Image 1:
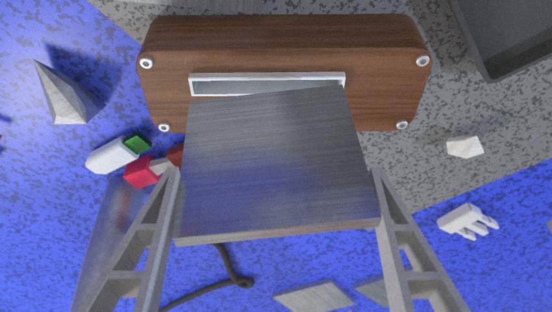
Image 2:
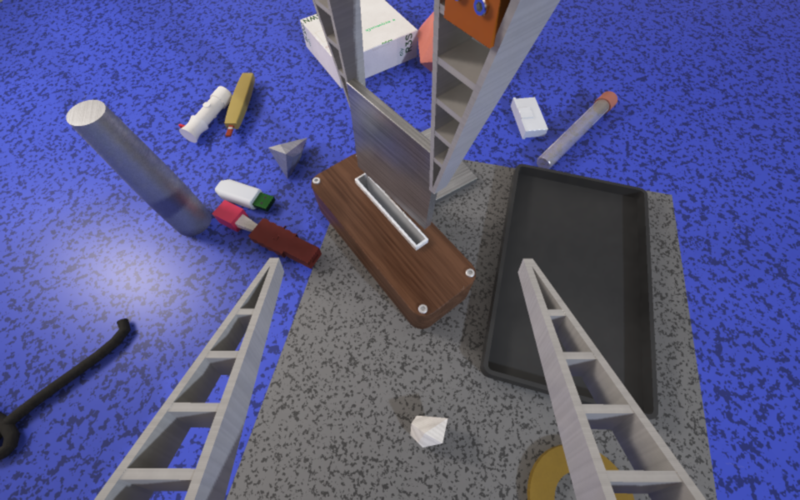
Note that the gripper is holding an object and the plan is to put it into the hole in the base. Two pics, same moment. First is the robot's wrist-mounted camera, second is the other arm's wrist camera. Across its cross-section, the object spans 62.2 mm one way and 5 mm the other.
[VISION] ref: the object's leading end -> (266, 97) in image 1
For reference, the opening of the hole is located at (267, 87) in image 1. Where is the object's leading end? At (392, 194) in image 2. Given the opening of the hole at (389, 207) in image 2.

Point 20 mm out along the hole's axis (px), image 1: (267, 117)
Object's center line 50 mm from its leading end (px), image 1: (273, 194)
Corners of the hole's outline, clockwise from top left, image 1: (191, 80), (342, 79), (340, 93), (194, 94)
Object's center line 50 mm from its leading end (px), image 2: (393, 138)
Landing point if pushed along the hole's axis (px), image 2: (393, 204)
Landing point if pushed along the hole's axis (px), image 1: (266, 81)
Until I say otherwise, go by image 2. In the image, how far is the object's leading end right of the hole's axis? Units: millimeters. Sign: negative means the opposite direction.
2.4
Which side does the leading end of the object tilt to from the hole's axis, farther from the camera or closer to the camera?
Farther
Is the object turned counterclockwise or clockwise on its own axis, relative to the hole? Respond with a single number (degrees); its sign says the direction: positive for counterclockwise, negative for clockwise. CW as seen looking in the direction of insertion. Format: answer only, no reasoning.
5
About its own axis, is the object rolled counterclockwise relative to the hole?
Yes
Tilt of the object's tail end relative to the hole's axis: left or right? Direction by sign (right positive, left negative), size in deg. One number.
1
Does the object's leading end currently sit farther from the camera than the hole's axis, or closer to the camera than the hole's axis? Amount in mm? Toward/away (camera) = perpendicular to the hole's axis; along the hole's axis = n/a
Farther, 2.1 mm
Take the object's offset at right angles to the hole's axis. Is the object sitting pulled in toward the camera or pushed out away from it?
Pushed out away from the camera, 2.1 mm.
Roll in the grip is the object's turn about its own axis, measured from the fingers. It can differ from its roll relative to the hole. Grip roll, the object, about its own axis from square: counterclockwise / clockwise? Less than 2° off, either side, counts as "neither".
Counterclockwise
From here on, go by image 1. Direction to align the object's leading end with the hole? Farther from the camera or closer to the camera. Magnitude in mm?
Farther, 3.2 mm
